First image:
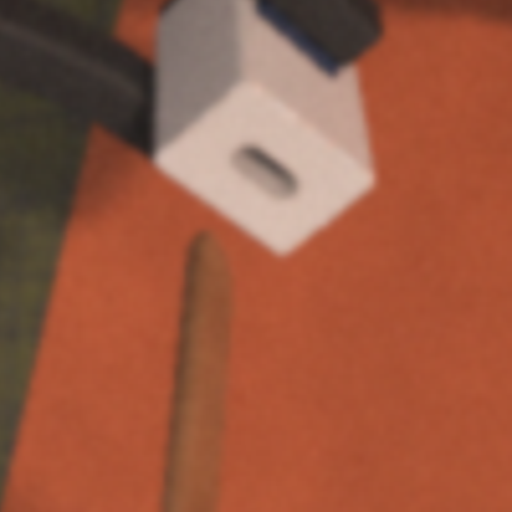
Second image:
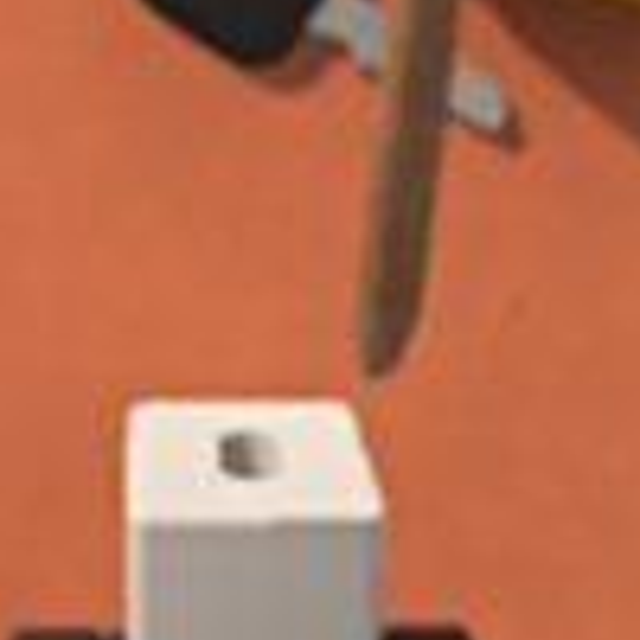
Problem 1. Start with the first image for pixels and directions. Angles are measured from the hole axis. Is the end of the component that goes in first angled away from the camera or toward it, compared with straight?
toward
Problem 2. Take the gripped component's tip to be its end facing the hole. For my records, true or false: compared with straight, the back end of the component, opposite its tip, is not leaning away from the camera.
False
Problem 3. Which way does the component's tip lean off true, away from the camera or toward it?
Toward
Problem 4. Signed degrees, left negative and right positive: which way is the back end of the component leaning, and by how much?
-4°
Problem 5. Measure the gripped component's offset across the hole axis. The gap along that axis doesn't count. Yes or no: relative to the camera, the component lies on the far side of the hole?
Yes
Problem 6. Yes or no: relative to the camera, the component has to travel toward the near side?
Yes
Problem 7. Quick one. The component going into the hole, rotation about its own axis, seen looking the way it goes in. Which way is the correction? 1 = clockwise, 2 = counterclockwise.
2
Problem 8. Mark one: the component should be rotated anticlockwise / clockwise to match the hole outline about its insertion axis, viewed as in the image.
anticlockwise
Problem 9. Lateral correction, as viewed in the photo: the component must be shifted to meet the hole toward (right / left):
Right
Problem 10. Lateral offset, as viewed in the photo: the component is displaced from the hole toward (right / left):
Left
